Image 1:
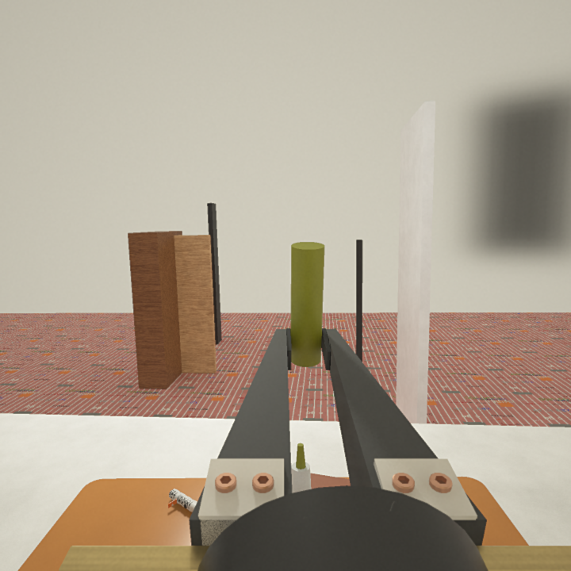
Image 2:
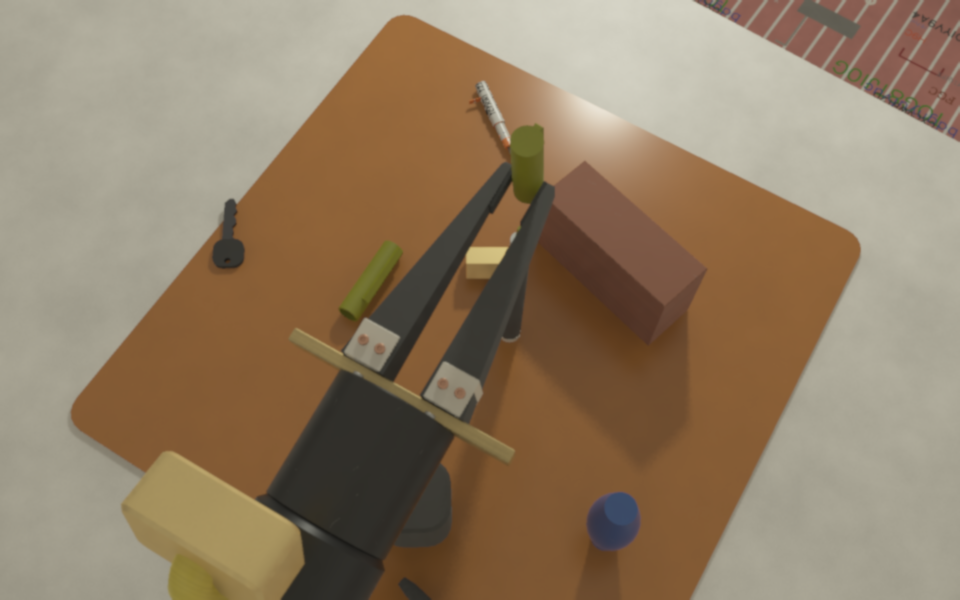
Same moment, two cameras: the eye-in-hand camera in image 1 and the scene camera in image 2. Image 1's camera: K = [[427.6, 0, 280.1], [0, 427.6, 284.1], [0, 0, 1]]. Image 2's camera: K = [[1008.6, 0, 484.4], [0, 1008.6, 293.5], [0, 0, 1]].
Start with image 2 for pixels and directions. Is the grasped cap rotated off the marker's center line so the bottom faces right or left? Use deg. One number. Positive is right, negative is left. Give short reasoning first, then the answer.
Bottom at (528,189)
50 mm back along its center line: (527,144)
If it were straight, that would be at (535,125)
The difference has a component of 6.4 px left
At about 2.46 px/mm, that's 6.4 / 2.46 = 2.6 mm
Its tail end leans asin(2.6 / 50) = 3° that way, so its bottom points right
Answer: +3
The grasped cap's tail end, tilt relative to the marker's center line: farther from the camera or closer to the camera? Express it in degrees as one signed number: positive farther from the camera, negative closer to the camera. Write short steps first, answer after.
If it were straight, the grasped cap would be seen about 32° from end-on
It's seen about 22° from end-on
Its tail end leans 32 - 22 = 10° closer to the camera, so its bottom points farther from the camera
Answer: -10
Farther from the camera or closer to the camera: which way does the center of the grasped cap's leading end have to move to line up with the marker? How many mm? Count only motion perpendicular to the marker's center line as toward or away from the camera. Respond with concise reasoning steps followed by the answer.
Image 2: bottom at (528,189), marker at (520,228)
Image 1: bottom at (305,359), marker at (300,444)
Let g be the gap along the axis, d the offset away from image 2's camera, and s the offset to the right in image 2
s ≈ 1.7 mm
In image 2 it looks 17.8 mm out along the axis: 0.49 g + 0.87 d = 17.8
In image 1 it looks 35.9 mm out along the axis: 0.88 g + 0.43 d + 0.21 s = 35.9
Solving: g = 41.9 mm, d = -3.2 mm
Answer: 3.2 mm farther
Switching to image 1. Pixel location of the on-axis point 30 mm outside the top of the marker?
(299,383)
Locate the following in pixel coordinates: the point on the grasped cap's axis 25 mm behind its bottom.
(306,308)
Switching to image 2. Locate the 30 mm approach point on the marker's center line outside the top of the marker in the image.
(523,196)
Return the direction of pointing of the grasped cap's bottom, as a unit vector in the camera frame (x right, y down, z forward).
[0.05, 0.27, 0.96]
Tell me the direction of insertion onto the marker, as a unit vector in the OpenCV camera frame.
[-0.02, 0.43, 0.90]
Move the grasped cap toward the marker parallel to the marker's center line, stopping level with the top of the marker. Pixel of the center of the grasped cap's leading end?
(523,234)
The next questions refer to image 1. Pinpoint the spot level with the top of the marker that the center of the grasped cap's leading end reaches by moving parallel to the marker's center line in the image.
(306,447)
